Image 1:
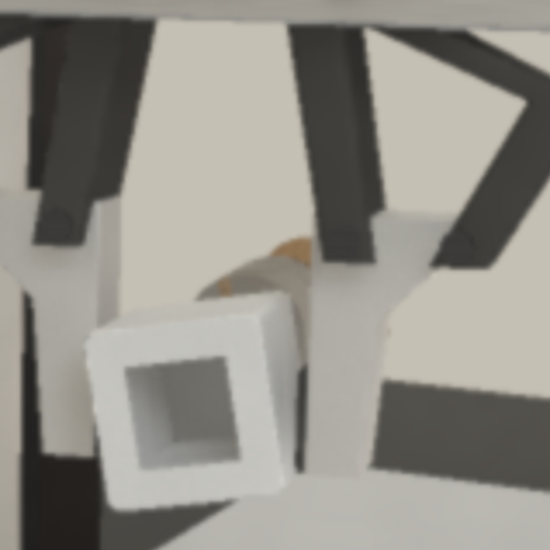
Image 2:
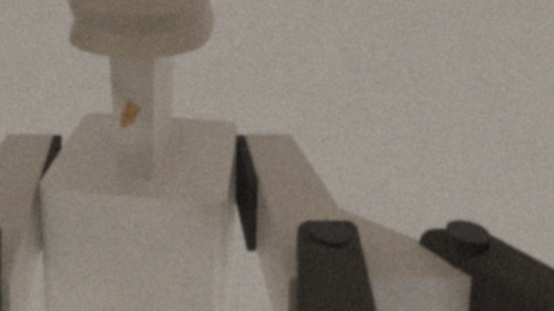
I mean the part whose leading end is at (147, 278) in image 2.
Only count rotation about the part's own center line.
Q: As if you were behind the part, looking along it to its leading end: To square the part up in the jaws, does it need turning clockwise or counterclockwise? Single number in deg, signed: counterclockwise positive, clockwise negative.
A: 10.3
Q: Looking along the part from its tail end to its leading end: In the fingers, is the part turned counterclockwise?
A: No
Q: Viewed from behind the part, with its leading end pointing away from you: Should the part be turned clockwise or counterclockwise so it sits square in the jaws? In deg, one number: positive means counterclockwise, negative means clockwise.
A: 10.3
